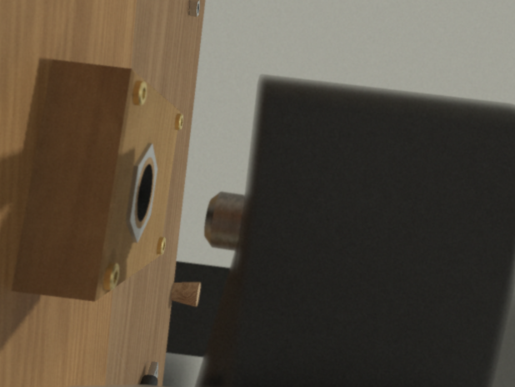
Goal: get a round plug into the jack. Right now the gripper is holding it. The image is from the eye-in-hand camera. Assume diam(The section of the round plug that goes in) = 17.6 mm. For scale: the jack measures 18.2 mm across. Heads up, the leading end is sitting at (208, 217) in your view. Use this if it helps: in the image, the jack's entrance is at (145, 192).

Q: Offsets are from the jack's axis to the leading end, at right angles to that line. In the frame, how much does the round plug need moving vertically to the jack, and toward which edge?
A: 5 mm, toward the top edge

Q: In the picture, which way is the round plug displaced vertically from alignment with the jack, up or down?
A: Down

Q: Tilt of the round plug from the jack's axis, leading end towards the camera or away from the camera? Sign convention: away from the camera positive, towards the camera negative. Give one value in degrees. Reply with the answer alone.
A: 4

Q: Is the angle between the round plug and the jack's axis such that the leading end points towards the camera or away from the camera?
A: Away

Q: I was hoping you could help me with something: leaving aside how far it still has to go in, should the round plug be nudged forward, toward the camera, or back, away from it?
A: forward

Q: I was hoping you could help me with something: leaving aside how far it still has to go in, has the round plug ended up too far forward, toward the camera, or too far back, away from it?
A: back

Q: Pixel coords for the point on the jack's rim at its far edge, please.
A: (151, 193)

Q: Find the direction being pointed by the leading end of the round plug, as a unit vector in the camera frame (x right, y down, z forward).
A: [-0.99, -0.13, 0.08]

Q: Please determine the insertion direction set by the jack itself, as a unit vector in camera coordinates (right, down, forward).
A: [-0.99, -0.12, 0.01]

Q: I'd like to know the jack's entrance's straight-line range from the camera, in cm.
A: 16.7 cm

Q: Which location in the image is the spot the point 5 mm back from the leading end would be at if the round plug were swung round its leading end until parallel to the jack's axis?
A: (224, 219)

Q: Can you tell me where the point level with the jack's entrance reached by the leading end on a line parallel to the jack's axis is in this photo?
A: (143, 209)
